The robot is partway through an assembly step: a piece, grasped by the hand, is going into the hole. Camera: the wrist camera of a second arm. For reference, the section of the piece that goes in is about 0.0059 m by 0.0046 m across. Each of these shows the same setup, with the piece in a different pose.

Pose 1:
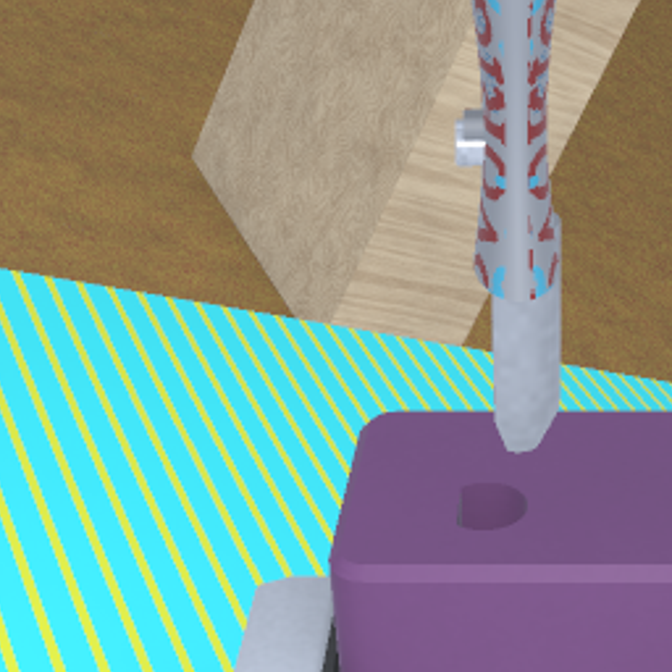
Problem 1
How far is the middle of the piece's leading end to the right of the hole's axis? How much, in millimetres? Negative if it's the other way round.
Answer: 2.6

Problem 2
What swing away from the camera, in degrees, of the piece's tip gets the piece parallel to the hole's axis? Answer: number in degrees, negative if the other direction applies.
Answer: 3

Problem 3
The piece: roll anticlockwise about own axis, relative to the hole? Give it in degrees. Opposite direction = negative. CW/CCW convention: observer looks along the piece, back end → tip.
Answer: 4

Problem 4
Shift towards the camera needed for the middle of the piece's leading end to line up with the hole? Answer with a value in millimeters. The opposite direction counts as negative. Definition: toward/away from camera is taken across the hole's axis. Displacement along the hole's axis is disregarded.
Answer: -6.4

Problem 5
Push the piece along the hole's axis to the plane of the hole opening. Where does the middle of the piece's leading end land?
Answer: x=521, y=552

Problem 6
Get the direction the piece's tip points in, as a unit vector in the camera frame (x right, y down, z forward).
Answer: [-0.01, 0.89, 0.46]

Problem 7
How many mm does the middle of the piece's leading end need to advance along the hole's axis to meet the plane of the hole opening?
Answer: 9.7 mm

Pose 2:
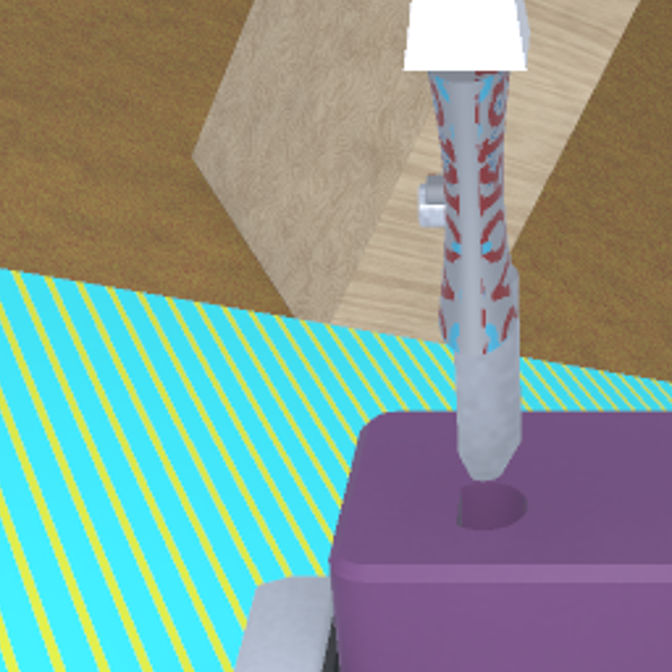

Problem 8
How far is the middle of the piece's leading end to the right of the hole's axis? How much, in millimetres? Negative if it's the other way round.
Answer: 0.0

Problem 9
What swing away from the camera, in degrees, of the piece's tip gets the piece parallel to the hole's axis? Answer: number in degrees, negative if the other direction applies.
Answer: 0

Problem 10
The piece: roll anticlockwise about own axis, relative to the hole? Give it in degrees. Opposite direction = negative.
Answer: 0

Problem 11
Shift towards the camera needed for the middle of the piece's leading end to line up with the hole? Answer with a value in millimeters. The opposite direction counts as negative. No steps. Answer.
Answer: 0.4

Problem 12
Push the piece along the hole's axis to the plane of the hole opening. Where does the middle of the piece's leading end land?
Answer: x=485, y=503

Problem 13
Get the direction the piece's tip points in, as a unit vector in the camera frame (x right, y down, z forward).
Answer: [0.00, 0.86, 0.51]

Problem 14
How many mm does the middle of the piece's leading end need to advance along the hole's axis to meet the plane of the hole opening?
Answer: 3.0 mm

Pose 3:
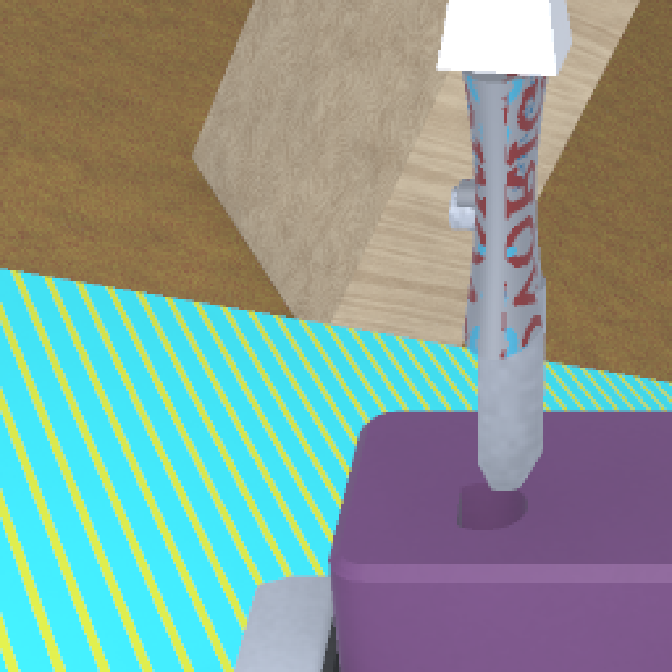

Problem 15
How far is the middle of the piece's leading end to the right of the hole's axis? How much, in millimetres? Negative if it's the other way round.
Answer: 1.5

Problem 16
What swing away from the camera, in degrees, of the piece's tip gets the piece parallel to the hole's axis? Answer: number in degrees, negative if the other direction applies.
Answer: 2

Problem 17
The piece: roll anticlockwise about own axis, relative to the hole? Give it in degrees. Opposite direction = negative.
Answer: -6

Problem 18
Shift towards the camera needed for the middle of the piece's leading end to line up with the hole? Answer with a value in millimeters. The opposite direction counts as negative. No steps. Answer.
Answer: -0.4

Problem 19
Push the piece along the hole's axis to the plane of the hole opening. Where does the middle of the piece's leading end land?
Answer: x=504, y=508

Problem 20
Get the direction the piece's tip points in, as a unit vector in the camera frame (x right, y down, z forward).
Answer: [-0.03, 0.88, 0.47]

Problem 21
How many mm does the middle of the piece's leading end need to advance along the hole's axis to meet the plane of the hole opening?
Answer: 2.5 mm

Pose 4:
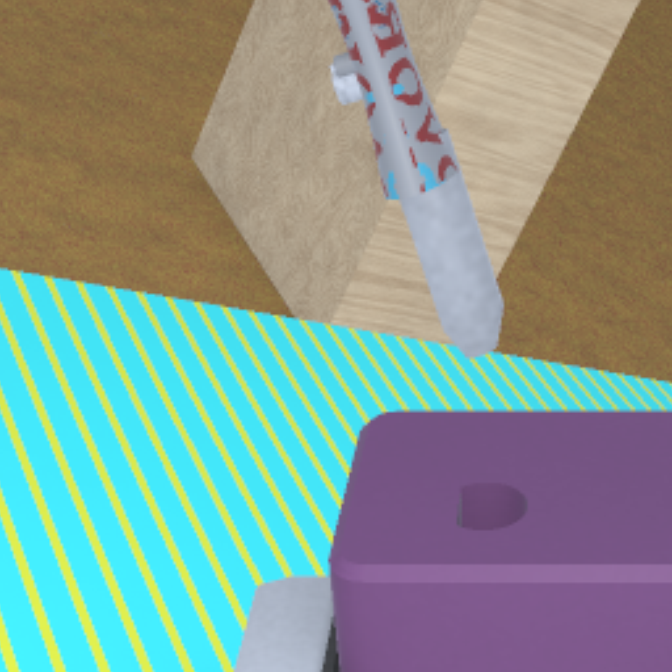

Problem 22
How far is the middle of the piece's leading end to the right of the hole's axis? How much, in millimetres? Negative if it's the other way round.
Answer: -0.1

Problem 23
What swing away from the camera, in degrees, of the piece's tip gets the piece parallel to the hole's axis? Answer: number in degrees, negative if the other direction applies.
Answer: 13

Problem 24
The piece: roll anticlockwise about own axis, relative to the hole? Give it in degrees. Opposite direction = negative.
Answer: 1

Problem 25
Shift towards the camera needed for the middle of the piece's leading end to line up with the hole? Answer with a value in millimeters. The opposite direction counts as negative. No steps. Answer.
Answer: 4.2

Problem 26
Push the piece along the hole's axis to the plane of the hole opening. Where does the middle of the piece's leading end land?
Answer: x=483, y=477

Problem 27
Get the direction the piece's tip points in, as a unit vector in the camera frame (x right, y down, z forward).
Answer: [0.28, 0.91, 0.31]

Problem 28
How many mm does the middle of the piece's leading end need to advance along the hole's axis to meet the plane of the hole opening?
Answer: 11.5 mm

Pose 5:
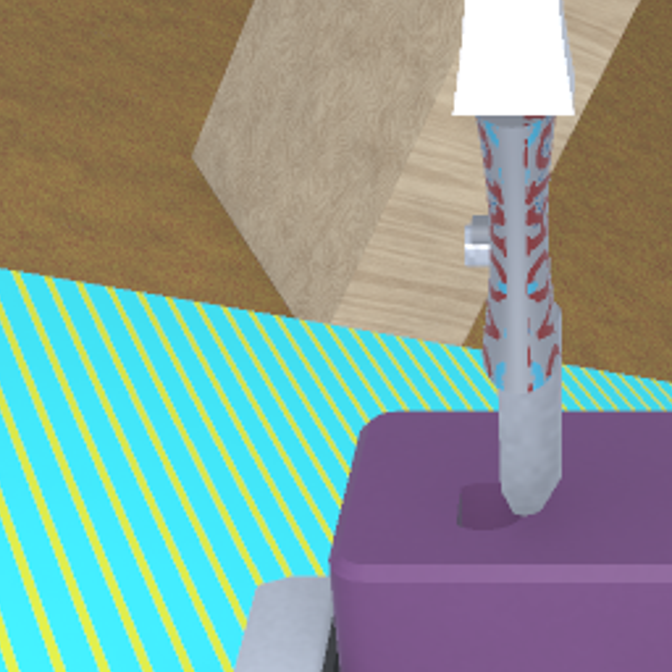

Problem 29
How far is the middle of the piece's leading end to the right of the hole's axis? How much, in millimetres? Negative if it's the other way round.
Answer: 3.1

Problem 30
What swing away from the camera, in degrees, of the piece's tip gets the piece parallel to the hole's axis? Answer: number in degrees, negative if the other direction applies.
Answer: 0

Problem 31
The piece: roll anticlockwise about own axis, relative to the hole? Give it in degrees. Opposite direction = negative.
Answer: 0

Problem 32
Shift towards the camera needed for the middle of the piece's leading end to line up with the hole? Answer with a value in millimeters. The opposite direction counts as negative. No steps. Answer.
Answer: -0.3

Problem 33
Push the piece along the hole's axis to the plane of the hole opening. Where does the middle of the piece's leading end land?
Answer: x=524, y=506

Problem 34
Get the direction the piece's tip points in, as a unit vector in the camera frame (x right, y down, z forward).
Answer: [0.00, 0.86, 0.50]

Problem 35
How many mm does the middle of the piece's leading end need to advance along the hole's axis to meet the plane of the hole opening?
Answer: 0.2 mm

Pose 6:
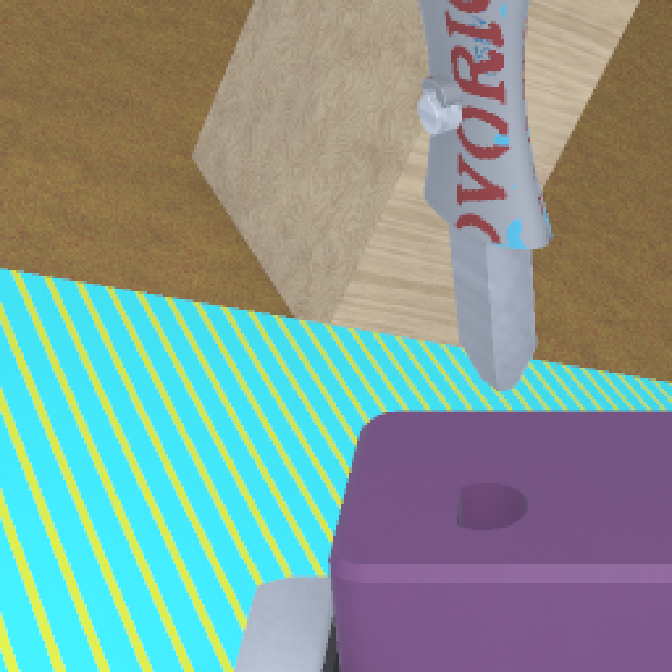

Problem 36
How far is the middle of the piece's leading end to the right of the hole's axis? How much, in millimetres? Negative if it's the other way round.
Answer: 1.4

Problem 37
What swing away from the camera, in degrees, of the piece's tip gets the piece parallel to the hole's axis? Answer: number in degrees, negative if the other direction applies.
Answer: -3

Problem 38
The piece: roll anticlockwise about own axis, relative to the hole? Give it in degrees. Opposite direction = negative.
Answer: 36

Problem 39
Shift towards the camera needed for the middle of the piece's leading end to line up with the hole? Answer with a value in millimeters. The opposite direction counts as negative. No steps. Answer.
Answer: -0.9

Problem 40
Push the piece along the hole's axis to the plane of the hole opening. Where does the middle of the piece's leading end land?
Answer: x=502, y=511

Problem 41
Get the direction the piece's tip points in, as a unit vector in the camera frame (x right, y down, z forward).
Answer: [0.03, 0.83, 0.56]

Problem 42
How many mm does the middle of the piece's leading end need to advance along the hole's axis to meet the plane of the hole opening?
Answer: 11.7 mm

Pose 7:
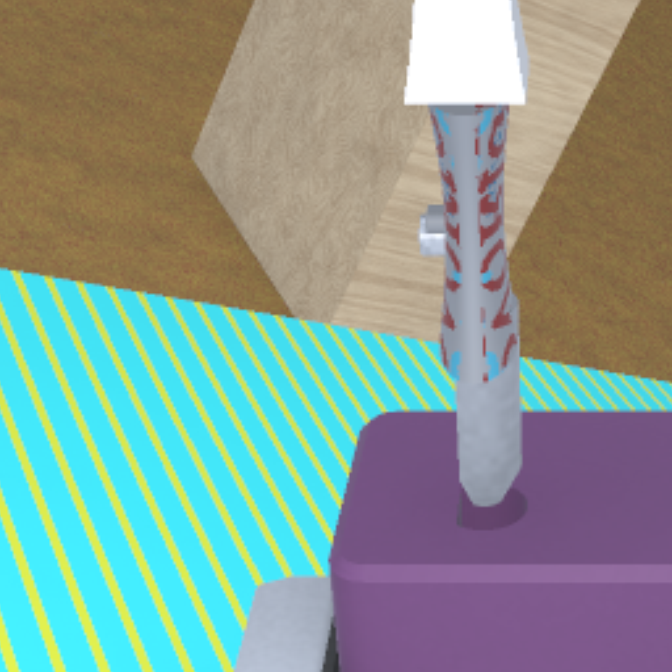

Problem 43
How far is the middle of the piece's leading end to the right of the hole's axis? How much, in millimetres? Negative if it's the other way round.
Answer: 0.0

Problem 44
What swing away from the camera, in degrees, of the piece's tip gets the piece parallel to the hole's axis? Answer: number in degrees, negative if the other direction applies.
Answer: 0

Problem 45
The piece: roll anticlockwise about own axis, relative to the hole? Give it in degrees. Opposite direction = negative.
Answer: 0

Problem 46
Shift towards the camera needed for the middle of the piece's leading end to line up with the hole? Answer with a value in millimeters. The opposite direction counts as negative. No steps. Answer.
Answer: 0.0

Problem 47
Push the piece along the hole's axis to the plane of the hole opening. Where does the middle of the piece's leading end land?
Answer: x=485, y=505

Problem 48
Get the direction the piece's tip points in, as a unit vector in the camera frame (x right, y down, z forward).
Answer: [0.00, 0.86, 0.50]

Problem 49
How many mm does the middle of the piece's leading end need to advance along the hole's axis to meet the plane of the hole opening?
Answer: 0.9 mm

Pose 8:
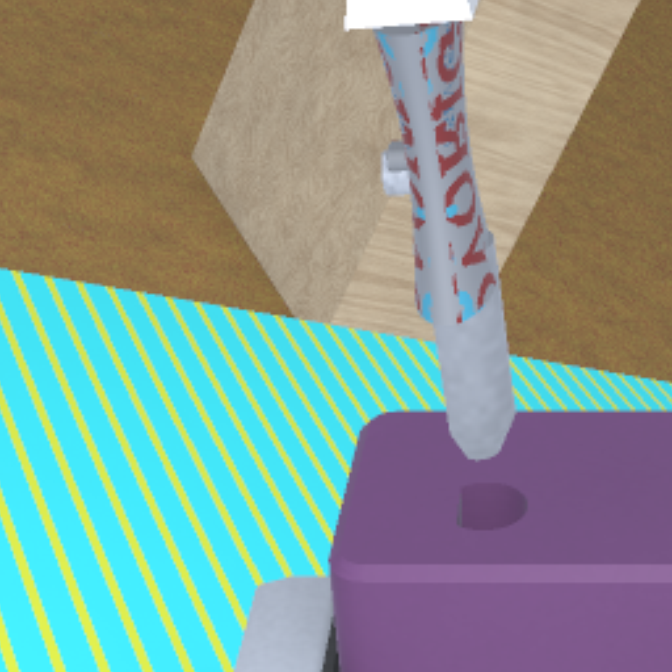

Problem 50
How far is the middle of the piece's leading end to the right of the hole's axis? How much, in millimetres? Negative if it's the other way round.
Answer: -0.2

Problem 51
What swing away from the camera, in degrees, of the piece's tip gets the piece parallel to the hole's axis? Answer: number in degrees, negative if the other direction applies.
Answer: 1

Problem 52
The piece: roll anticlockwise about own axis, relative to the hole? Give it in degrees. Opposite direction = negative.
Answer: -2

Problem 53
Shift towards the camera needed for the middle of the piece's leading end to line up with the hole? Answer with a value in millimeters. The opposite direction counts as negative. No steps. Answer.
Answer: -2.7

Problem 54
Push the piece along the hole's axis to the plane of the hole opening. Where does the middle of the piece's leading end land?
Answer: x=483, y=525

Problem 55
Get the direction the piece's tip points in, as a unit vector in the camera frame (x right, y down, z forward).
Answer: [0.09, 0.86, 0.50]

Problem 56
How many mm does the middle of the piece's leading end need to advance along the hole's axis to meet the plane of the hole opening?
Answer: 6.9 mm
